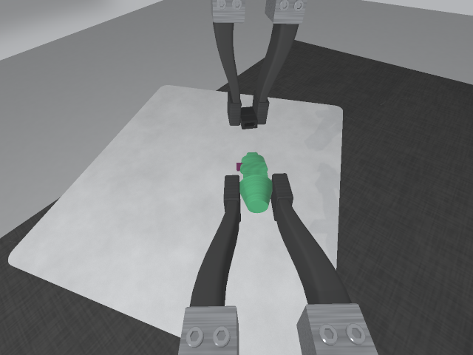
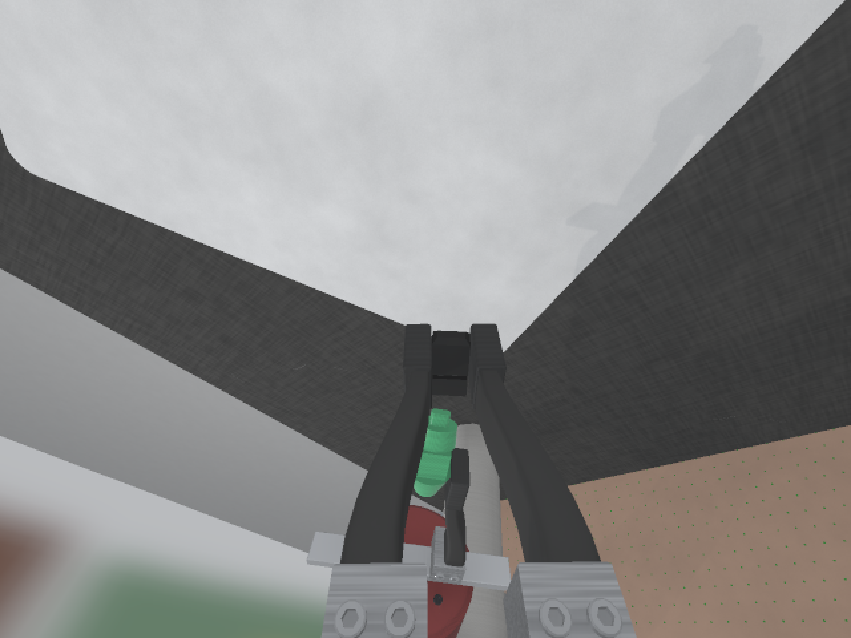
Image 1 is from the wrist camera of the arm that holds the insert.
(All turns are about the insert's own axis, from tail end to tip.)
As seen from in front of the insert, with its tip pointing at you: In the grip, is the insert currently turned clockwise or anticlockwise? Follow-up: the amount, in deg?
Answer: 0°
